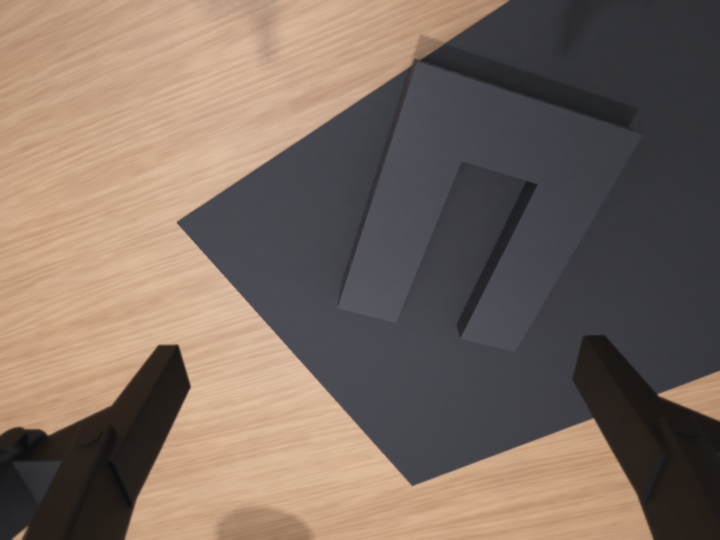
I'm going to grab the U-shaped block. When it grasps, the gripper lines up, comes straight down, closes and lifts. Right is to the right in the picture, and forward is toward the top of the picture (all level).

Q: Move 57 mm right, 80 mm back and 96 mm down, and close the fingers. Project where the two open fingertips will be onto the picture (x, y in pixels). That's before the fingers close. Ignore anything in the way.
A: [385, 360] and [579, 356]

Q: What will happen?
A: The fingers miss it, and close on air.

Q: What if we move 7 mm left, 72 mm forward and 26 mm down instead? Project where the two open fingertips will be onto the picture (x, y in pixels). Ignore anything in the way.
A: [134, 53] and [574, 33]

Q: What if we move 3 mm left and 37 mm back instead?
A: [197, 462] and [535, 457]

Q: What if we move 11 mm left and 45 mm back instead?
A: [177, 477] and [506, 473]

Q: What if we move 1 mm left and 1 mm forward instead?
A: [179, 364] and [572, 356]

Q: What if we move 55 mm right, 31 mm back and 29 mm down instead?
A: [388, 378] and [684, 372]

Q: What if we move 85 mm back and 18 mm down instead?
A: [243, 503] and [505, 501]

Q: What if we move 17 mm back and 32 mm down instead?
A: [227, 340] and [527, 333]
